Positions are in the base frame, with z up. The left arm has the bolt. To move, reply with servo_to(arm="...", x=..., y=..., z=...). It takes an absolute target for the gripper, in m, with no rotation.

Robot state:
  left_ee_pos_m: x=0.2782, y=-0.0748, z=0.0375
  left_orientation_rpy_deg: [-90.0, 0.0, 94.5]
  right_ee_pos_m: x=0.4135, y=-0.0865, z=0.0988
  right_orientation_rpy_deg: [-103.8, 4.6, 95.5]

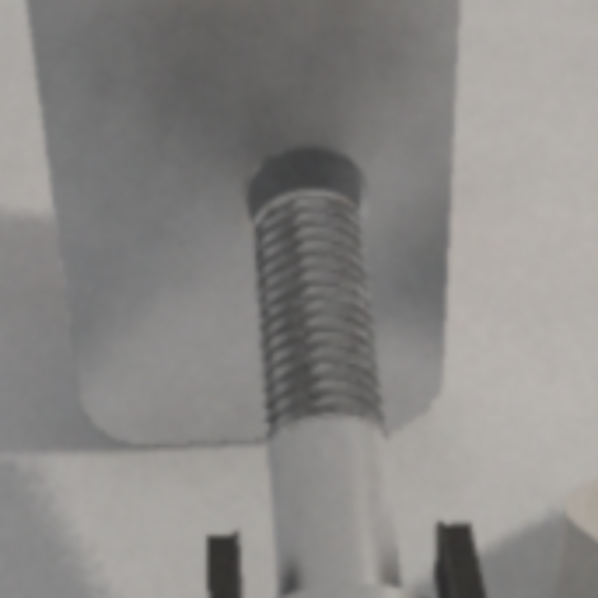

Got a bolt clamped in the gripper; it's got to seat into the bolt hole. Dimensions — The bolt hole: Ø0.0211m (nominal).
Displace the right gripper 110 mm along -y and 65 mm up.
servo_to(arm="right", x=0.4135, y=-0.1965, z=0.1638)
